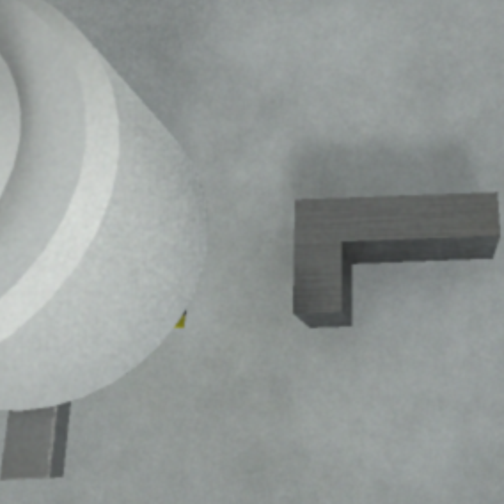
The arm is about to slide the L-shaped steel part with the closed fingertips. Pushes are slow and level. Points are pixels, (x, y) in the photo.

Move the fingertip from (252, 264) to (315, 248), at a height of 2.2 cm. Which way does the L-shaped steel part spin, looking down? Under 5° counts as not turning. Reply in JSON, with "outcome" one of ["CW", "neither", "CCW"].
{"outcome": "neither"}
